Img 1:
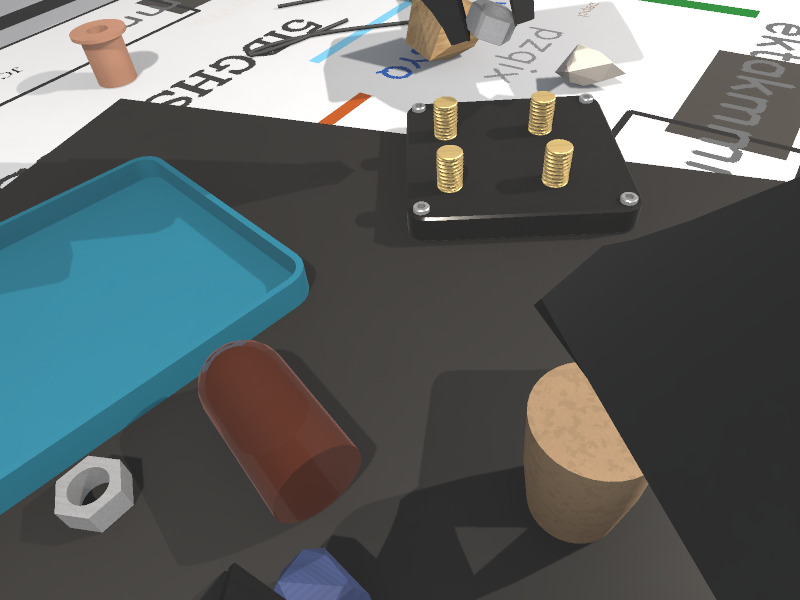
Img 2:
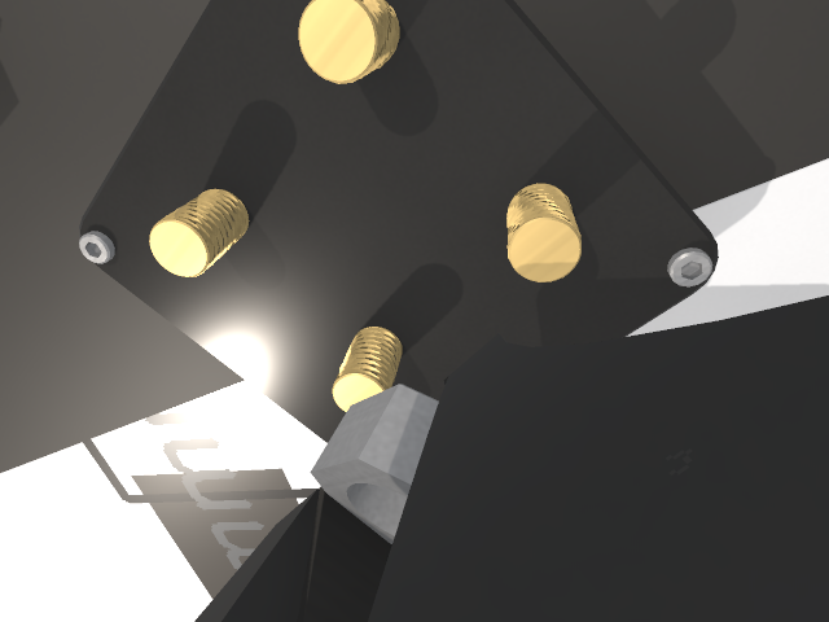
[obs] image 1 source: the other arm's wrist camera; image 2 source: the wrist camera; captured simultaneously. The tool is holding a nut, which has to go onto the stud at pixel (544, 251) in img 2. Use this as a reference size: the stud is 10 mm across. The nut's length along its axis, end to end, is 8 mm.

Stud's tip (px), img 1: (445, 101)
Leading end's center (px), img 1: (486, 33)
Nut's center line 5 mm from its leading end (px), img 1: (492, 20)
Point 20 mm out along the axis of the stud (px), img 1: (444, 52)
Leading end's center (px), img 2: (431, 441)
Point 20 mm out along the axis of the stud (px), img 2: (557, 332)
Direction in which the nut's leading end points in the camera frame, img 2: [0.41, -0.66, 0.63]
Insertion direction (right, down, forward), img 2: [0.16, -0.50, 0.85]
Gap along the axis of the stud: 27.2 mm
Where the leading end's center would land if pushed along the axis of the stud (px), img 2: (453, 308)
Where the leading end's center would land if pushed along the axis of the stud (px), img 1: (483, 101)
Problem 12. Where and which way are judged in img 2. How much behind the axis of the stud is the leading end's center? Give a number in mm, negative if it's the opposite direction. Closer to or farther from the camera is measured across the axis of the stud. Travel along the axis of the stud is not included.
9.2
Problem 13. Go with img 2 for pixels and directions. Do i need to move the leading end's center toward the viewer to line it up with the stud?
Yes
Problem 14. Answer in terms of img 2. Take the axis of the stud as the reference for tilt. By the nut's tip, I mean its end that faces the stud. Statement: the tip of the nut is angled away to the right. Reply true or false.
true
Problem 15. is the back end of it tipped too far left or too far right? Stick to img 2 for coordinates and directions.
left
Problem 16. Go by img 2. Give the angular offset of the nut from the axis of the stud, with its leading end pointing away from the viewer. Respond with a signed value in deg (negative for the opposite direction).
-14
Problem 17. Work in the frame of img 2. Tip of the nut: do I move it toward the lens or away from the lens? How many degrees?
Away from the lens, 14°
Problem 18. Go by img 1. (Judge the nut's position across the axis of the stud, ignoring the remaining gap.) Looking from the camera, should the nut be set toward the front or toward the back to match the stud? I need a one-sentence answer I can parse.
It should be set toward the back.
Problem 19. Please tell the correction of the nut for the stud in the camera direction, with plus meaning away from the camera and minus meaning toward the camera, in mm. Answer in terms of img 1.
+0.7 mm
